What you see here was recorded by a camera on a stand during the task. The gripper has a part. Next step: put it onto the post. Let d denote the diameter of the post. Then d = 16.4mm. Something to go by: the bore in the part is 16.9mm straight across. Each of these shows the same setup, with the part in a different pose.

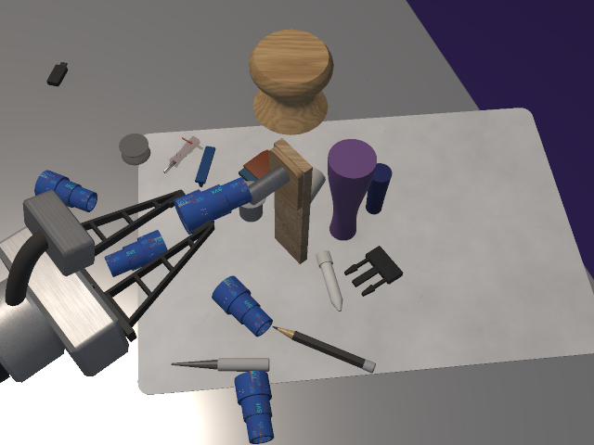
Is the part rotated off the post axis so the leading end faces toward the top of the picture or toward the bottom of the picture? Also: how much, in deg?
10° down

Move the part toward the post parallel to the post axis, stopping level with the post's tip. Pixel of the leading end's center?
(248, 187)

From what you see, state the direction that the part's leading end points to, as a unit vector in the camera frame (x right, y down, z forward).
[0.88, -0.40, 0.25]

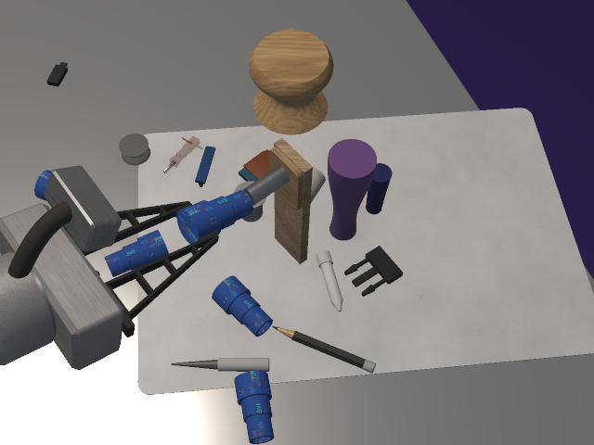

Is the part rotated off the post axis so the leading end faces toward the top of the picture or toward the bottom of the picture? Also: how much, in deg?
9° down

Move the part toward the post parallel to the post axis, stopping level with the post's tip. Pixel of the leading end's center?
(250, 198)

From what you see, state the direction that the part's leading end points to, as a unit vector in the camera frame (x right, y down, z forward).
[0.76, -0.37, 0.54]

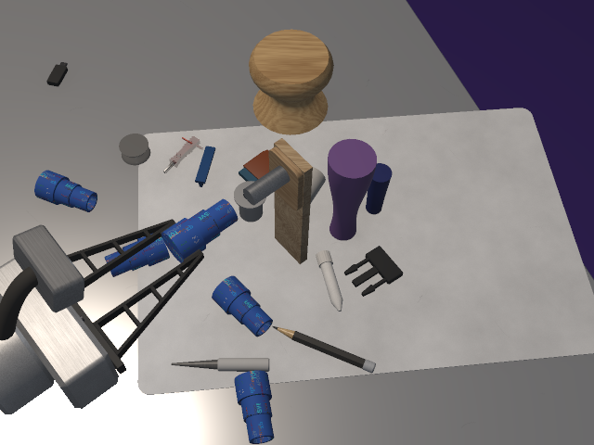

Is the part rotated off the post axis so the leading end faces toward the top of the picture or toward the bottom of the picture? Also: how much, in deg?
0°

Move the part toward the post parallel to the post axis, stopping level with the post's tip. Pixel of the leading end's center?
(248, 197)

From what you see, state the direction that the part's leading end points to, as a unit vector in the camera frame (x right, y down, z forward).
[0.76, -0.54, 0.35]

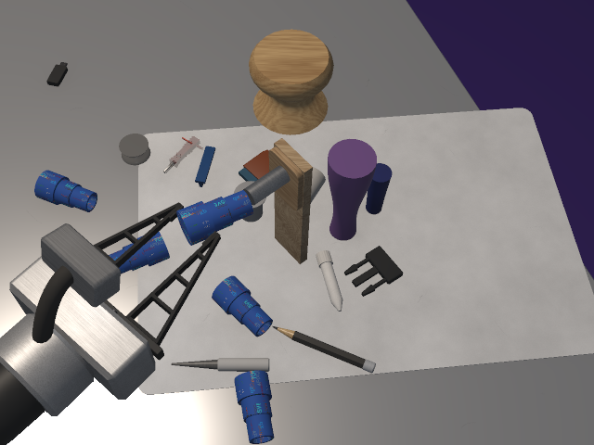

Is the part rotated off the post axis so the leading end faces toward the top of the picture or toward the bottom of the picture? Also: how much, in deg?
11° down

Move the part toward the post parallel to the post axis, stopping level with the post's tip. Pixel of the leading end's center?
(251, 199)

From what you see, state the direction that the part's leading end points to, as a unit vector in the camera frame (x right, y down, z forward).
[0.89, -0.38, 0.26]

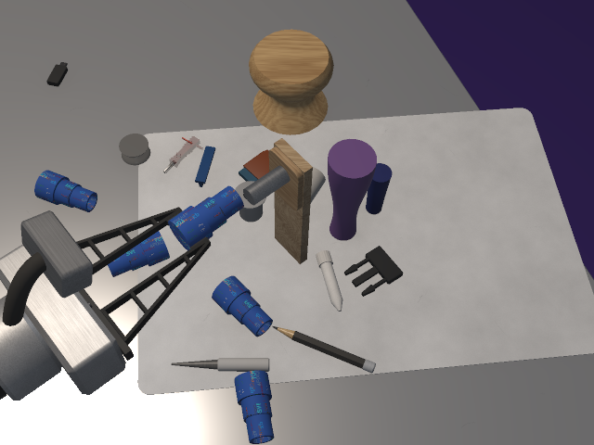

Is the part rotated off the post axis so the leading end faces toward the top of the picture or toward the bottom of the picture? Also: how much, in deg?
2° up

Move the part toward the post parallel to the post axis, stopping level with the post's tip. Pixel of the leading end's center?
(245, 190)

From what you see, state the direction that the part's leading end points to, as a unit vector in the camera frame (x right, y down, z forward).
[0.76, -0.57, 0.32]

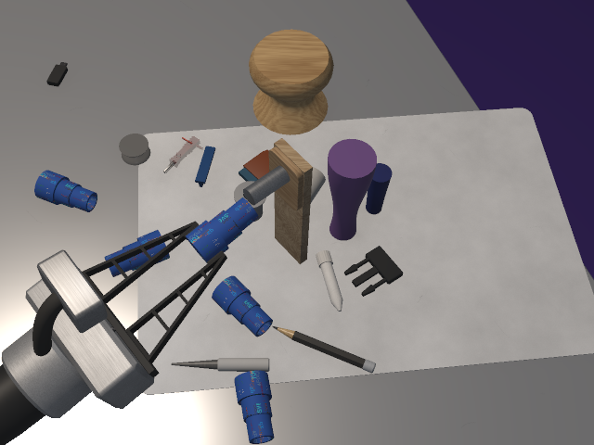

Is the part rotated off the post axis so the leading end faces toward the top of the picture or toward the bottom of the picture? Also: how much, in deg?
5° up

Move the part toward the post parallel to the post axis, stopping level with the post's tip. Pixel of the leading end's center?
(252, 206)

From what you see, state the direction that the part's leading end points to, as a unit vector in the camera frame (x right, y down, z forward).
[0.76, -0.63, 0.17]

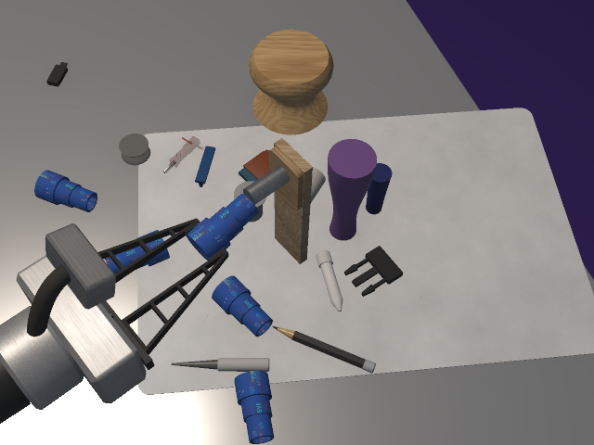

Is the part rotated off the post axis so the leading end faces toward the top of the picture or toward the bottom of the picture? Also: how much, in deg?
7° up

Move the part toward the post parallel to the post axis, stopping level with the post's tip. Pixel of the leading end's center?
(251, 202)

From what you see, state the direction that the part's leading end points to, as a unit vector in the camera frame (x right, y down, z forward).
[0.72, -0.65, 0.24]

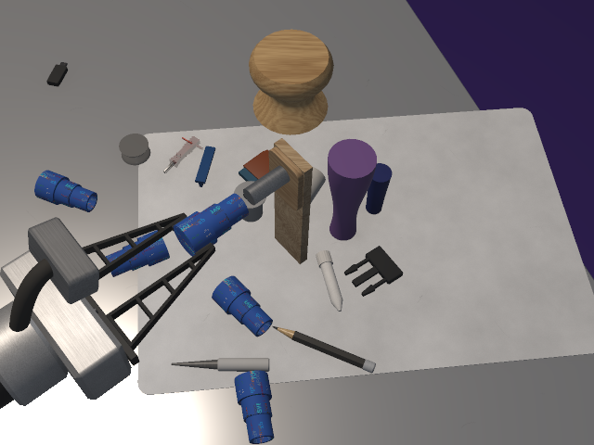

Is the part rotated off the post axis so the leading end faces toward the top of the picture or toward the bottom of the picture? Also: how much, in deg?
0°

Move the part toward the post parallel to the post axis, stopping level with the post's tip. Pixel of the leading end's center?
(249, 198)

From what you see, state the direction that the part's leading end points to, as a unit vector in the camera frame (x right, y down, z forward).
[0.76, -0.53, 0.37]
